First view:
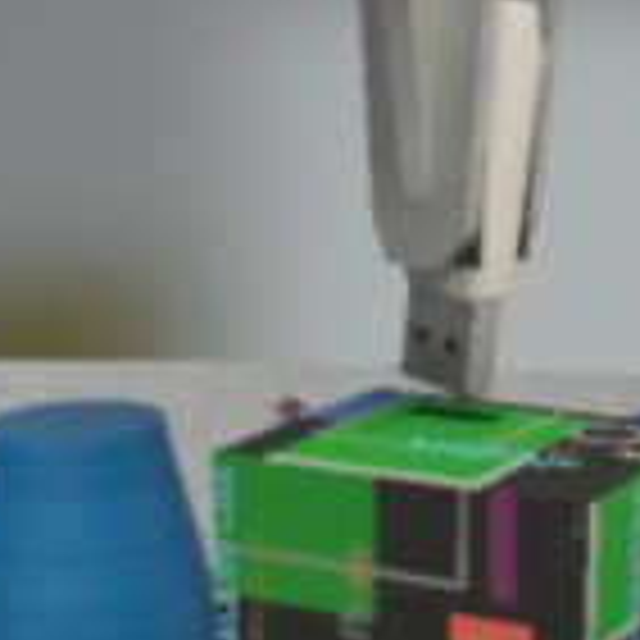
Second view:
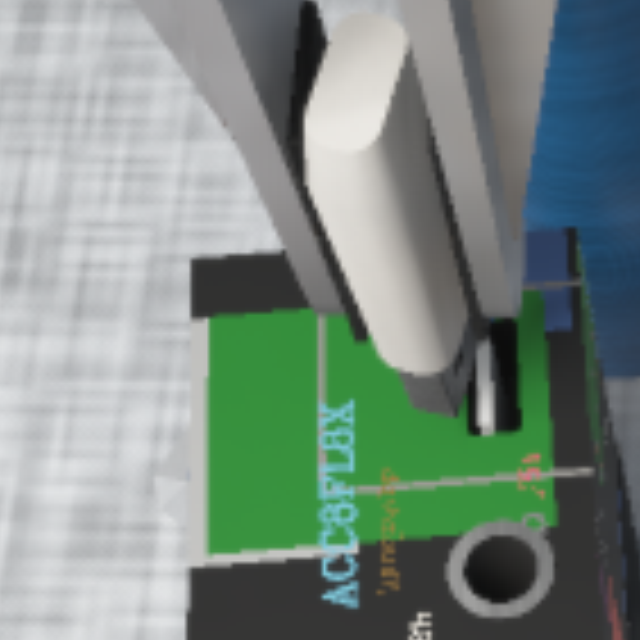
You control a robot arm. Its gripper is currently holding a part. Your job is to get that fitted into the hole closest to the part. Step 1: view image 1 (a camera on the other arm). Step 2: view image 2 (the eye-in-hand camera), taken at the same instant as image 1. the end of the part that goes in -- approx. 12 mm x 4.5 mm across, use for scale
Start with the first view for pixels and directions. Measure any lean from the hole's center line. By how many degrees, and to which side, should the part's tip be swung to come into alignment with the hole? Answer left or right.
6 degrees, right
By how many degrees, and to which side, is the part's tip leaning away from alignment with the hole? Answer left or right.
6 degrees, left
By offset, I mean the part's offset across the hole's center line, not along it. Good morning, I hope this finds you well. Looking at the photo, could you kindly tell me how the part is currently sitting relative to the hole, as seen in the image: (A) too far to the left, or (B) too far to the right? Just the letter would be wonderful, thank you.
A
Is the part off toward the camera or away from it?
toward
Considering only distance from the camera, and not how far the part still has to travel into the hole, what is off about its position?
It is too close to the camera
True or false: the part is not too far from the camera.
True
